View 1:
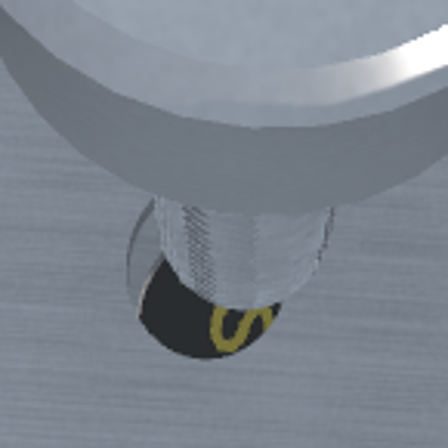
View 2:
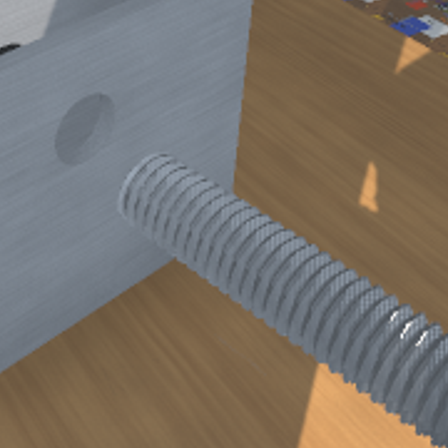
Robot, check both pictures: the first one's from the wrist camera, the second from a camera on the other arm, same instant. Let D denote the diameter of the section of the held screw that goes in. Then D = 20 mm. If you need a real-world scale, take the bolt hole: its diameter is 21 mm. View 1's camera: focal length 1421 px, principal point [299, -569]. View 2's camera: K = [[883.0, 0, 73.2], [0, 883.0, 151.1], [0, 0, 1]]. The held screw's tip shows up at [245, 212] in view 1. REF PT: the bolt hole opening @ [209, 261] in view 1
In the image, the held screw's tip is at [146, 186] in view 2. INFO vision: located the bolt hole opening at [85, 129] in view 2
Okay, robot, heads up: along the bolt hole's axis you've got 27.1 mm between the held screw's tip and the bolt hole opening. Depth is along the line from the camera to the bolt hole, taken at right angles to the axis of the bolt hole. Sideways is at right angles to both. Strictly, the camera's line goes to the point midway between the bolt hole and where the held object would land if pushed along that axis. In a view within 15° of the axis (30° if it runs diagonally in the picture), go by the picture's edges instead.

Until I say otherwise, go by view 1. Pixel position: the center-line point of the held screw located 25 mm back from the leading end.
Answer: [249, 153]
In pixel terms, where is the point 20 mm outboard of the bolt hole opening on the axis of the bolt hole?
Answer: [208, 226]
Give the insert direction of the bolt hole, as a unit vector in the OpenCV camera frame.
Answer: [-0.04, 0.65, 0.76]
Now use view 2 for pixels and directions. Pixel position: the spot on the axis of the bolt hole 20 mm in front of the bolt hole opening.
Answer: [138, 164]
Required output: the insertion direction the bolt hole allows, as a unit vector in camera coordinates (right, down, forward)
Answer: [-0.64, -0.45, 0.62]
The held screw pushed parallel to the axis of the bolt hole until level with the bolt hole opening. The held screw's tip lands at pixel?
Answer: [73, 137]
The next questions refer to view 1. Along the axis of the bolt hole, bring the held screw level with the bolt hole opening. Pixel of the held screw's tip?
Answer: [242, 261]
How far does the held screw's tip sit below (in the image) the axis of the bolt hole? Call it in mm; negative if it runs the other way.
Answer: 0.0
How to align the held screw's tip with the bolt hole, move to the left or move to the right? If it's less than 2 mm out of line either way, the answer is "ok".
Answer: Left
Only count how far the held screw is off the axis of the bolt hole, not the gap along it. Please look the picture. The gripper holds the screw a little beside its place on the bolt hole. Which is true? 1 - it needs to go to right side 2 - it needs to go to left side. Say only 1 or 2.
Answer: 2
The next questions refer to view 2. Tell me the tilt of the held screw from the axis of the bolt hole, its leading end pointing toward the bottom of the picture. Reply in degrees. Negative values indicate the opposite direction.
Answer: 0
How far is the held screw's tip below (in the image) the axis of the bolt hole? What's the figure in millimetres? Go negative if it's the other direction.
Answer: 3.4
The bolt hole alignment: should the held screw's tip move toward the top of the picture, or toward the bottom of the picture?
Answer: Up
